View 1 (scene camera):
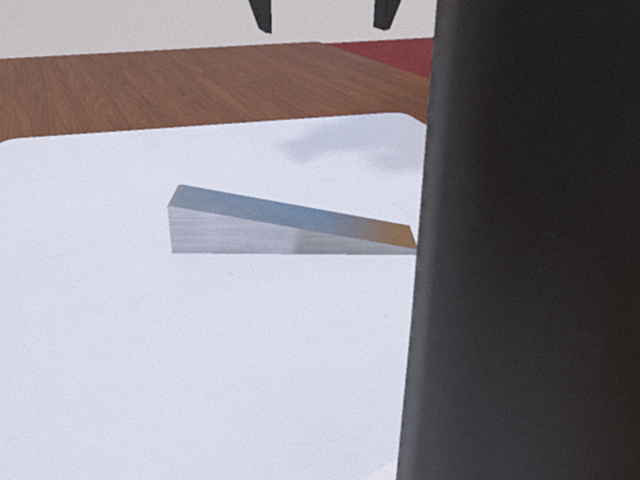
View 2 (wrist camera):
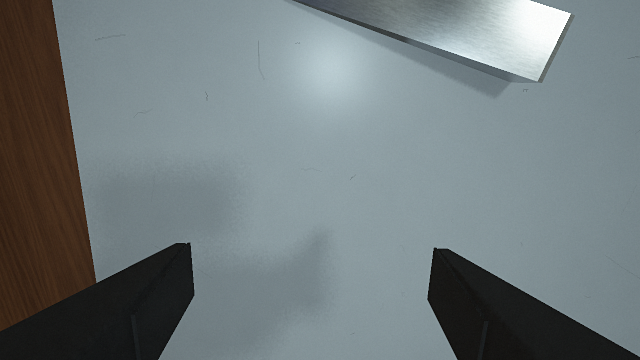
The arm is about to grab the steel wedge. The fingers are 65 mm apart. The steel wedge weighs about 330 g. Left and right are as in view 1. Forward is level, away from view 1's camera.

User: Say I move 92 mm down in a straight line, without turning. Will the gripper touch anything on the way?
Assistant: Yes
